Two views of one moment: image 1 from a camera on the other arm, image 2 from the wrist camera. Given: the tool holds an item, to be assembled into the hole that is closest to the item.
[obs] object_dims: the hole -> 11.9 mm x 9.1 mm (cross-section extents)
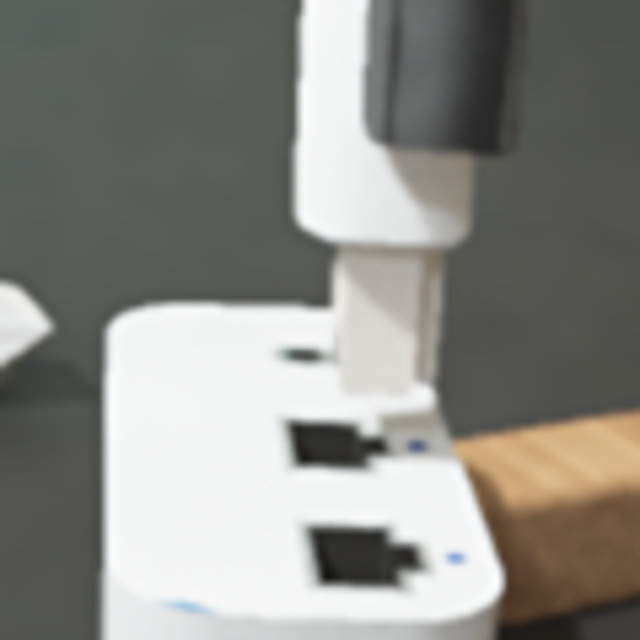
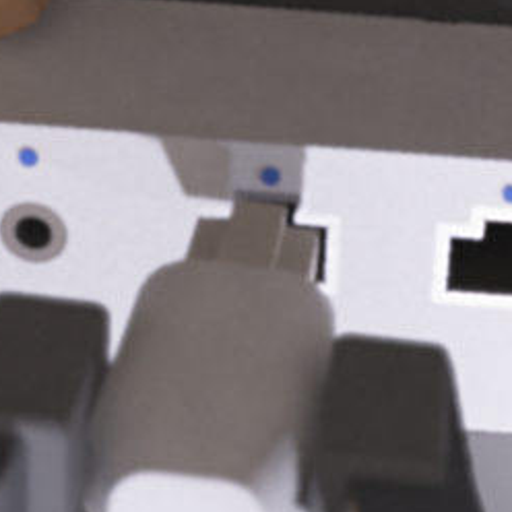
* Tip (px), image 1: (370, 374)
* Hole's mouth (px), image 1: (326, 444)
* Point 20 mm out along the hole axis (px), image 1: (339, 239)
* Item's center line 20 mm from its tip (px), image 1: (385, 164)
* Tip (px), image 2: (256, 251)
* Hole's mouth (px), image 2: (269, 250)
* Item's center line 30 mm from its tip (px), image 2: (211, 429)
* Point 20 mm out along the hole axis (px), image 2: (244, 355)
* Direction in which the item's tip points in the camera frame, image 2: [0.02, -0.50, 0.86]
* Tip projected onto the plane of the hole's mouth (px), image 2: (264, 218)
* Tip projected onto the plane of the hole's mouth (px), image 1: (365, 443)

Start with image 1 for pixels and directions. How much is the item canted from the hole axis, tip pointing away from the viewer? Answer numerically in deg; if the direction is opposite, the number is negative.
0

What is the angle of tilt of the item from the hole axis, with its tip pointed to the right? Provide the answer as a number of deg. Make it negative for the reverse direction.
0

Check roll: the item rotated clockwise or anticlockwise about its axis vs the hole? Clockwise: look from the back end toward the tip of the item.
Clockwise

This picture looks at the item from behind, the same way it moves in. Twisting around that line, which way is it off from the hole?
Clockwise.

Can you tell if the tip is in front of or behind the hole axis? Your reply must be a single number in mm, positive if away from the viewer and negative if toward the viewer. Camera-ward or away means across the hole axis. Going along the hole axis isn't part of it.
1.0

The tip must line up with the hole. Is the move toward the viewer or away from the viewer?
Toward

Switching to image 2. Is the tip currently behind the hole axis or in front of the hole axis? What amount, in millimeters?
In front, 3.5 mm

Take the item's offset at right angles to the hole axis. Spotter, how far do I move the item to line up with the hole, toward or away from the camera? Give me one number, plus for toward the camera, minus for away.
-3.5 mm
